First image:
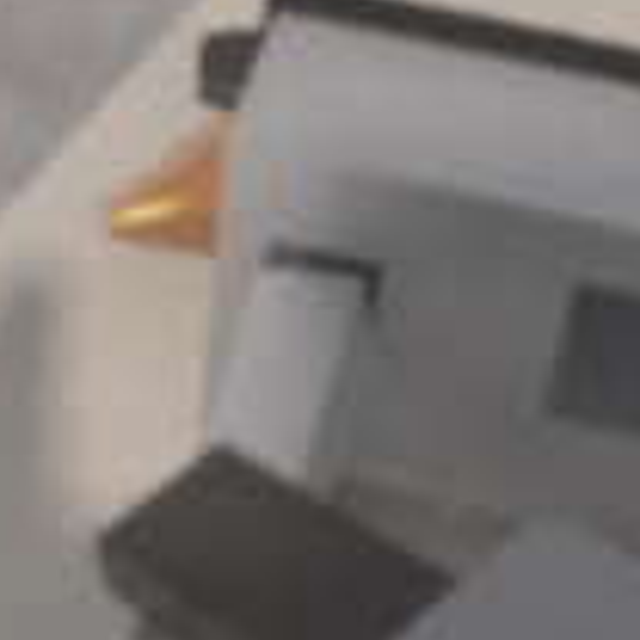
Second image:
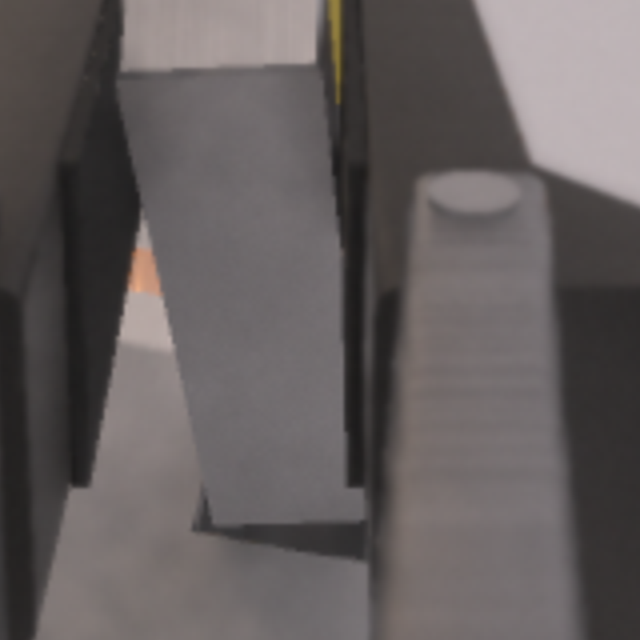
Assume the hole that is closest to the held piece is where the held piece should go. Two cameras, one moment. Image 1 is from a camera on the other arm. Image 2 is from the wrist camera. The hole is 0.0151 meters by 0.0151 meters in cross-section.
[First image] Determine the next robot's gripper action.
Twist the held piece 12 degrees clockwise, as seen from its rear end. Then push it straight in.
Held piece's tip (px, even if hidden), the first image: (317, 307)
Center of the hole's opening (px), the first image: (319, 294)
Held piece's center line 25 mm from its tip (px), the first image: (272, 446)
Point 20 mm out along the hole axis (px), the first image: (284, 400)
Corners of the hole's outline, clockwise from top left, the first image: (269, 240), (381, 266), (368, 346), (260, 320)
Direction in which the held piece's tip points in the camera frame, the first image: [0.29, -0.70, 0.66]
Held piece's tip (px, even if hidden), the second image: (291, 452)
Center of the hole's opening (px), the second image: (297, 463)
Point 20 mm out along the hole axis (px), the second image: (285, 348)
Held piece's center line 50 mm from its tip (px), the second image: (239, 115)
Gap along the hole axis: 2.2 mm
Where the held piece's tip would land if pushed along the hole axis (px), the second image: (292, 464)
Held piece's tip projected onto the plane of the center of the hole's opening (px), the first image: (321, 296)
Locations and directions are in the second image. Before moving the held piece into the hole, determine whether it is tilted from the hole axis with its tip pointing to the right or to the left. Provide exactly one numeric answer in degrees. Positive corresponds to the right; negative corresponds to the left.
1
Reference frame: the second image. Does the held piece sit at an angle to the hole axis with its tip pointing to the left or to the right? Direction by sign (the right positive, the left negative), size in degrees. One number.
1
